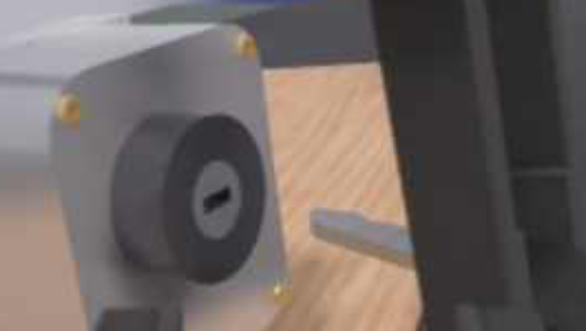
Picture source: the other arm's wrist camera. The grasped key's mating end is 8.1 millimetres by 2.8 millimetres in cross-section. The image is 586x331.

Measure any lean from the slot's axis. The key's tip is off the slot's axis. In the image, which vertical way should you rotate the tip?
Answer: Down
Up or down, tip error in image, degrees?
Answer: Up 10°
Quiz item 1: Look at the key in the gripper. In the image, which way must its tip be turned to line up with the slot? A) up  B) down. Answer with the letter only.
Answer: B
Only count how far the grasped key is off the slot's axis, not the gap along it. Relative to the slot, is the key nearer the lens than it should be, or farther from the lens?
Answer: Nearer
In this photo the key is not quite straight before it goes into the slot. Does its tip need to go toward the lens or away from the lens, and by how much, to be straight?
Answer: Toward the lens, 4°
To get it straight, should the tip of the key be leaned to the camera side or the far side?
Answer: Lean it 4° to the camera side.
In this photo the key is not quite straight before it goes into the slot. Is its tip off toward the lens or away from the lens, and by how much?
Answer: Away from the lens, 4°
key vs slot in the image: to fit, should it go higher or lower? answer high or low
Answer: high
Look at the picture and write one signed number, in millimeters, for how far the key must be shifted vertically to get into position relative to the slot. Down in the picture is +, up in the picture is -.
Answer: -1.5 mm
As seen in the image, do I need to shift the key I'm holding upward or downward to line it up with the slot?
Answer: upward
